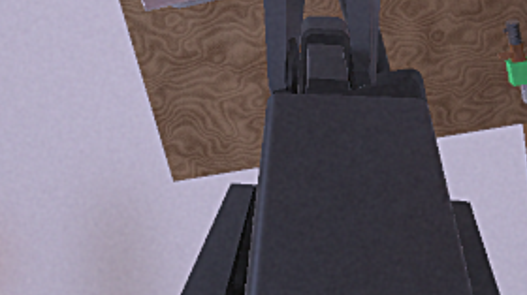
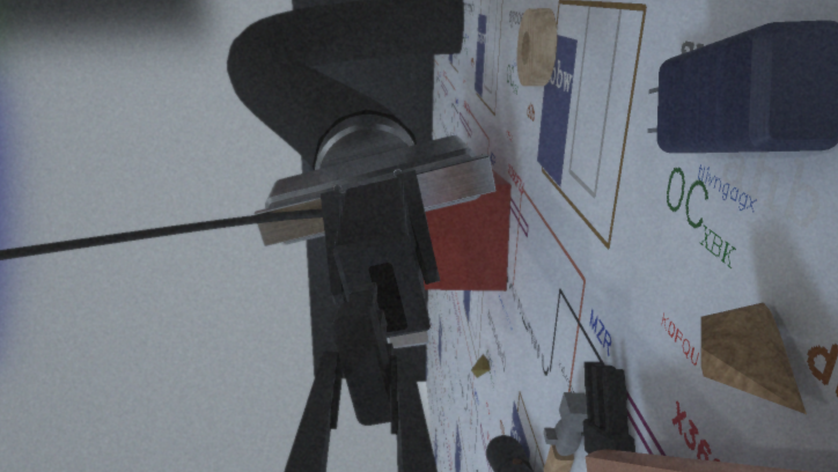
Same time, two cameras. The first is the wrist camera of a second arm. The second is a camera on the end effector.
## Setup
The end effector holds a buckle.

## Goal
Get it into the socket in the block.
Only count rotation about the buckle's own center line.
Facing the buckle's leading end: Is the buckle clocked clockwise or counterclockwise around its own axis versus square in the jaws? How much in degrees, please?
17° clockwise
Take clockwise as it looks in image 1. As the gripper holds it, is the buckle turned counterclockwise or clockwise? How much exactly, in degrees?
17° clockwise
